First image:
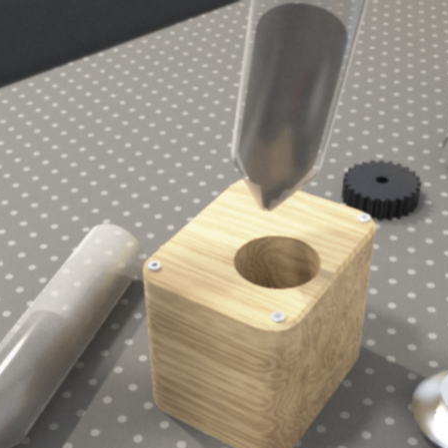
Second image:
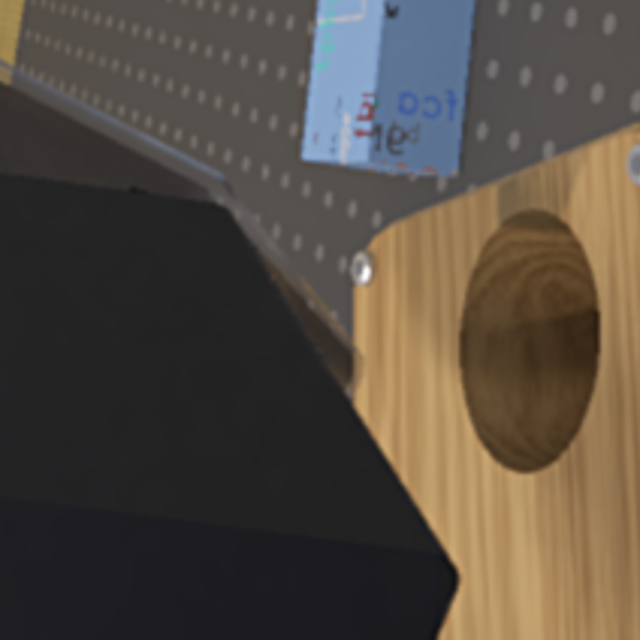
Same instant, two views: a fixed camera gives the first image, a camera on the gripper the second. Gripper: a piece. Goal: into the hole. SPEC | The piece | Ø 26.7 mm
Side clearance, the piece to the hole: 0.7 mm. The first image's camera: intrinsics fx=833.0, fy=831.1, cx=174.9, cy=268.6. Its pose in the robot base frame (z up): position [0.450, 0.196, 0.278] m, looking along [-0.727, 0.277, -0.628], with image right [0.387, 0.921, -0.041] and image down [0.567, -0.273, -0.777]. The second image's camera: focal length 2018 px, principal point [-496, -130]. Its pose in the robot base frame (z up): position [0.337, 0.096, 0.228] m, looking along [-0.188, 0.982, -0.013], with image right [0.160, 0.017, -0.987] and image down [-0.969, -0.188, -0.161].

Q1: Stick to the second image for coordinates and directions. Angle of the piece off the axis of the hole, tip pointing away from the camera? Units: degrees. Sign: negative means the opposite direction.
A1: 10

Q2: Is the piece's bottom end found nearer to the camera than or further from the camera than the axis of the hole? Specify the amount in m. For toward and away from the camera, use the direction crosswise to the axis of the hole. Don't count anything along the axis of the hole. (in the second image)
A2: Further, 0.002 m

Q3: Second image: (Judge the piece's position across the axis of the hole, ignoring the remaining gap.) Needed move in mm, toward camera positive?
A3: 2 mm

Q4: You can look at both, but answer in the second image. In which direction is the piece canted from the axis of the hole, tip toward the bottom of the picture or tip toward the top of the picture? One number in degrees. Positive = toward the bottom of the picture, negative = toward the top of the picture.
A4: 16

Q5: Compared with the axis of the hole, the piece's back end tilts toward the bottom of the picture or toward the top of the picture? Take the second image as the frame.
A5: Up

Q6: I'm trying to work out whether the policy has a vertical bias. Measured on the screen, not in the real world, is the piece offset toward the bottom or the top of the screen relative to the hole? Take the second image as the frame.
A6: Bottom

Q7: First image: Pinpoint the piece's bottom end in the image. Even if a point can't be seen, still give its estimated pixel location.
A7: [267, 203]

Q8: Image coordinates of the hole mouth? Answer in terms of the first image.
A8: [277, 261]

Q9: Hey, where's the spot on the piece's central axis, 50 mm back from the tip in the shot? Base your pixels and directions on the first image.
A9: [290, 89]

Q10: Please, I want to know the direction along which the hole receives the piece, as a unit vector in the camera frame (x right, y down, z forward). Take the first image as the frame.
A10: [0.04, 0.78, 0.63]

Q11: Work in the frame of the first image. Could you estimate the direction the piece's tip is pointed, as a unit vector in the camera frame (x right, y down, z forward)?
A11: [-0.03, 0.53, 0.85]

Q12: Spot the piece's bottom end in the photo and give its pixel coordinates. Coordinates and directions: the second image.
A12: [342, 376]

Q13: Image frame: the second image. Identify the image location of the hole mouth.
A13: [525, 339]

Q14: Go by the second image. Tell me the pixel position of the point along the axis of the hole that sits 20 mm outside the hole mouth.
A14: [342, 310]

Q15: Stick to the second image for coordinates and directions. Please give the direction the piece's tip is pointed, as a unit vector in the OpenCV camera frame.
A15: [0.88, 0.45, 0.13]

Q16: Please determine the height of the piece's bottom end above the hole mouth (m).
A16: 0.018 m

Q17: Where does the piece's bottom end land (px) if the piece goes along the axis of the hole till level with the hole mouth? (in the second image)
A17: [510, 403]

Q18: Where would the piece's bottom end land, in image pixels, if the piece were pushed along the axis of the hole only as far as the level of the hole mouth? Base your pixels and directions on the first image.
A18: [265, 249]
